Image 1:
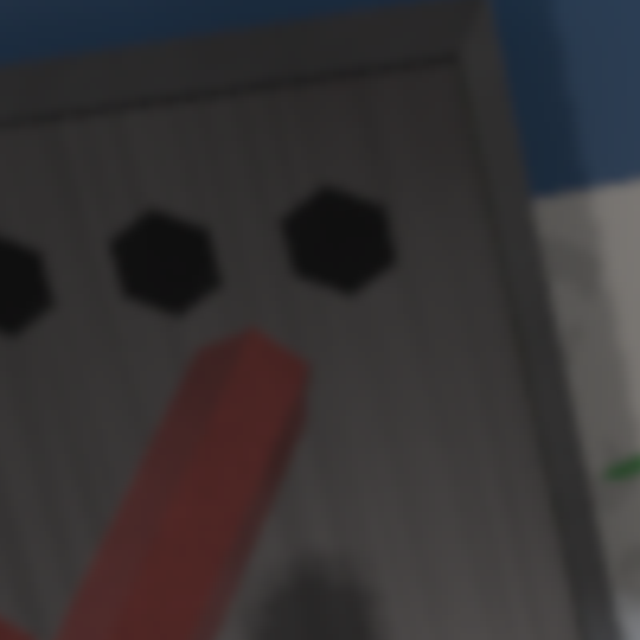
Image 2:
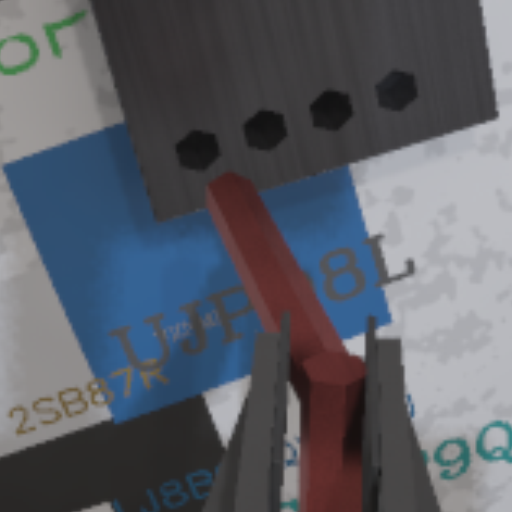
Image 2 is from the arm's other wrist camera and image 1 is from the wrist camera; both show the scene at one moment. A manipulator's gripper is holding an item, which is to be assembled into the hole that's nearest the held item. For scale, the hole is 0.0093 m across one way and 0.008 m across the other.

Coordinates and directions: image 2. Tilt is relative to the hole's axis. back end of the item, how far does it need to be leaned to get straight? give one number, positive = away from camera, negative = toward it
+2°
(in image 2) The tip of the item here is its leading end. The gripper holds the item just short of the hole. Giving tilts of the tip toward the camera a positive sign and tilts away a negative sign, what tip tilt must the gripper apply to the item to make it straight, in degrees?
+2°
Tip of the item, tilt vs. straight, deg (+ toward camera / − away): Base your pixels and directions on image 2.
-2°
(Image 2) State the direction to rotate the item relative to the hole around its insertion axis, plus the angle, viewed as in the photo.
counterclockwise, 14°
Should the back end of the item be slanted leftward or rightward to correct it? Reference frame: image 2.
It should be slanted leftward.
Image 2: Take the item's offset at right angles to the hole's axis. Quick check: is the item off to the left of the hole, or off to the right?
It's off to the right.
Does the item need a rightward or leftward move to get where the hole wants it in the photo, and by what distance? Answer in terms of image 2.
Leftward, 2.2 mm
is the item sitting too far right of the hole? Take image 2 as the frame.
yes
